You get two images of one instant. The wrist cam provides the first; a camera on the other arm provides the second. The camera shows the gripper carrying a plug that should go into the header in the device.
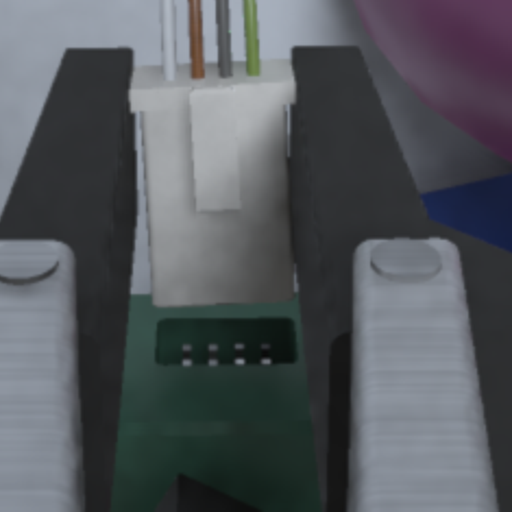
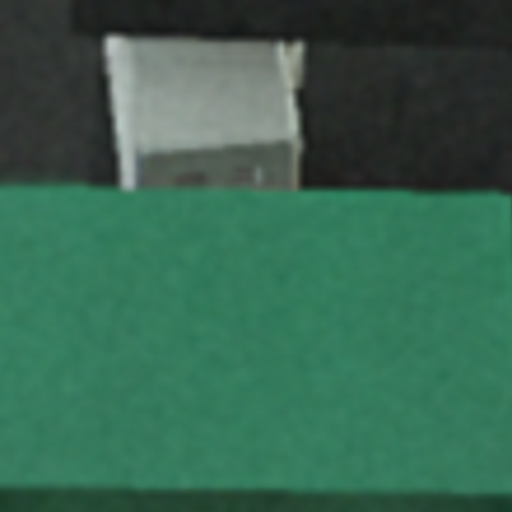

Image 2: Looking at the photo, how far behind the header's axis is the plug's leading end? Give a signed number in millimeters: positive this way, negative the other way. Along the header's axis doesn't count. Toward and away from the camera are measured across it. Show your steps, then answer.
Image 2: tip at (217, 229), header at (206, 329)
Image 1: tip at (223, 288), header at (226, 340)
Let g be the gap along the axis, d the offset away from image 2's camera, and s the offset to the right in image 2
s ≈ 0.4 mm
In image 2 it looks 4.7 mm out along the axis: 0.8 g - 0.61 d = 4.7
In image 1 it looks -0.1 mm across the axis (right is positive): 1.0 d + 0.02 s = -0.1
Solving: g = 5.8 mm, d = -0.1 mm
Answer: -0.1
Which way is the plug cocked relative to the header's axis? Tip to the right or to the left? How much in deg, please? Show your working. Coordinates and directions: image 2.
Tip at (217, 229)
10 mm back along its center line: (193, 65)
If it were straight, that would be at (221, 69)
The difference has a component of 27.6 px to the left
At about 20.61 px/mm, that's 27.6 / 20.61 = 1.3 mm
Its rear end leans asin(1.3 / 10) = 7° that way, so its tip points to the right
Answer: right, 7°
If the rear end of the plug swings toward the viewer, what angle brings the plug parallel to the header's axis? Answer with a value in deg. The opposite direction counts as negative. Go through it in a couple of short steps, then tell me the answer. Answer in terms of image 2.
Tip at (217, 229)
10 mm back along its center line: (193, 65)
If it were straight, that would be at (221, 69)
The difference has a component of 5.0 px toward the viewer
At about 13.85 px/mm, that's 5.0 / 13.85 = 0.4 mm
Its rear end leans asin(0.4 / 10) = 2° that way, so its tip points away from the viewer
Answer: -2
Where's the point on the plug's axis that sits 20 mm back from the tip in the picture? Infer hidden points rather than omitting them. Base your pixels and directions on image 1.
(212, 80)
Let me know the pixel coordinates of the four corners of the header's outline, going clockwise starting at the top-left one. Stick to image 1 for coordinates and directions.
(157, 318), (294, 317), (299, 364), (154, 365)
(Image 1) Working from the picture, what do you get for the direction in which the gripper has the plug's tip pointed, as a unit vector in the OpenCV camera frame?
[0.06, 0.98, 0.17]
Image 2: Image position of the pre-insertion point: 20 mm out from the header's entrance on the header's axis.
(214, 8)
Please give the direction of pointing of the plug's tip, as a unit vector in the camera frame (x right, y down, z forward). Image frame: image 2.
[0.12, 0.78, -0.61]
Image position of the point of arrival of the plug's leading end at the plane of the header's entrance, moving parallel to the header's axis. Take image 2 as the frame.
(215, 328)
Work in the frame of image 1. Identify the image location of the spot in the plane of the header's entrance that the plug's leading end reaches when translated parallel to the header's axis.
(224, 343)
